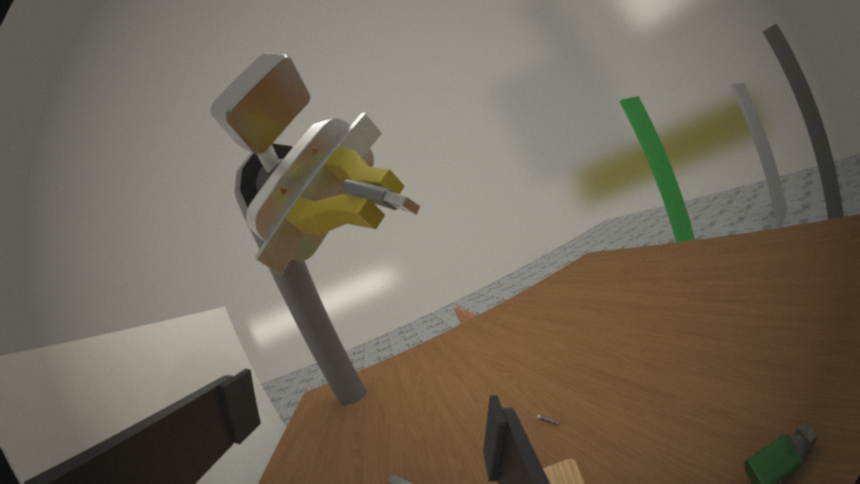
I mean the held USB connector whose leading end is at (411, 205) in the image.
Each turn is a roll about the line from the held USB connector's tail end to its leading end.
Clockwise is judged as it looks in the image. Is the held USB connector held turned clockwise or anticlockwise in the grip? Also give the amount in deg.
Anticlockwise, 14.3°
